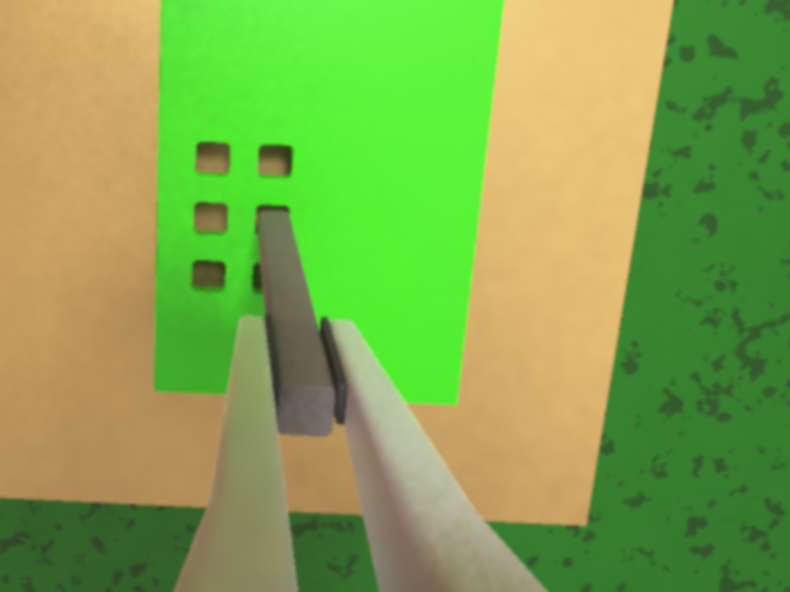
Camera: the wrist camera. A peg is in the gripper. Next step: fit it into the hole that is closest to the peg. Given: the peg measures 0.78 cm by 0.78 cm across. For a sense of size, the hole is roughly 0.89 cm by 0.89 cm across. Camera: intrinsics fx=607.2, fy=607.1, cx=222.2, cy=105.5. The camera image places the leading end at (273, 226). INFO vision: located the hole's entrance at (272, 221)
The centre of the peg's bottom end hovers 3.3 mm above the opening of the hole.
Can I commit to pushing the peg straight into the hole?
Yes. It's lined up and straight, so push it straight in.

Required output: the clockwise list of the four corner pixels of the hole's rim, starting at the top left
(255, 203), (290, 205), (288, 238), (254, 237)

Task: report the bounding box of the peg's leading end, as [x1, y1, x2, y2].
[257, 210, 290, 241]

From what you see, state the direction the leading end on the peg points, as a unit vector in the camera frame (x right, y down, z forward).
[0.02, -0.17, 0.98]

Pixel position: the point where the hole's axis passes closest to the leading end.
(273, 226)

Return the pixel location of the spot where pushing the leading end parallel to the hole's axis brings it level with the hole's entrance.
(272, 221)

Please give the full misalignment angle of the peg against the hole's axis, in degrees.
0 degrees

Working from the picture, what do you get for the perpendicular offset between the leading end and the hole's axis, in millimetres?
0.1 mm
